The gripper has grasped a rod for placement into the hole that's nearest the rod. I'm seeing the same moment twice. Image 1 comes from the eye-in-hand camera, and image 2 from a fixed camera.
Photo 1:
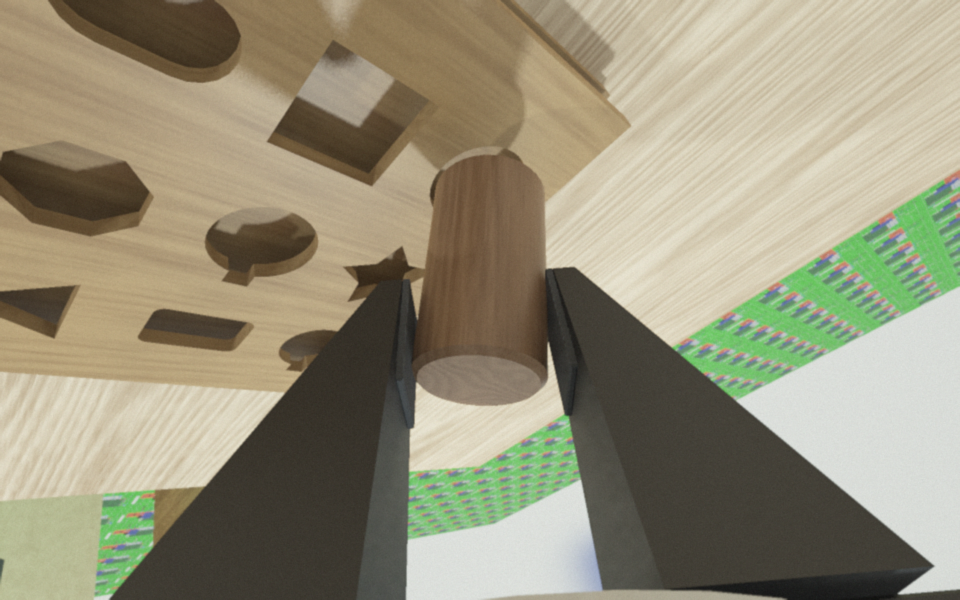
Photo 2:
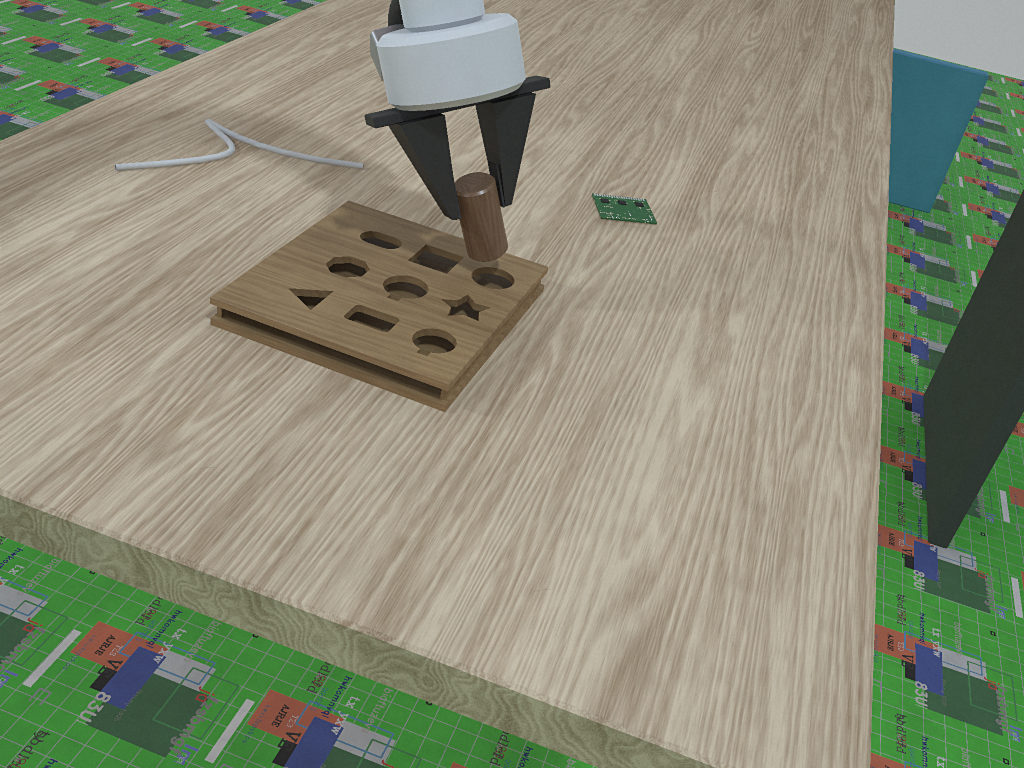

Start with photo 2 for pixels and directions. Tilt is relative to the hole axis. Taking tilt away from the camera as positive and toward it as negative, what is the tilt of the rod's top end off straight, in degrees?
-9°
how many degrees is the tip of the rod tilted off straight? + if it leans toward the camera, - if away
-9°
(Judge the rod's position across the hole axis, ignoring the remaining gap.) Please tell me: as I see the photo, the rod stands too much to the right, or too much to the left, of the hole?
Too much to the left
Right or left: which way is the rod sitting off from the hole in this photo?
left
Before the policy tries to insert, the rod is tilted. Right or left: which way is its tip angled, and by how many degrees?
Right, 18 degrees
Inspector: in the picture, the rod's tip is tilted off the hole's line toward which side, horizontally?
Right
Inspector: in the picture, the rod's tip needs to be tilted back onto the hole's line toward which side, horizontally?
Left
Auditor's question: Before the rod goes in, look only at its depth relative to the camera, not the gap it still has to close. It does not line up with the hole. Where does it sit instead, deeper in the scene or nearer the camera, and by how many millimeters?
Deeper in the scene, 9.5 mm
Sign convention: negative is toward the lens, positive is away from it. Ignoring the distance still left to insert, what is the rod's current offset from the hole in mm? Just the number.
9.5
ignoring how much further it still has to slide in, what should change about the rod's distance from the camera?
make it closer
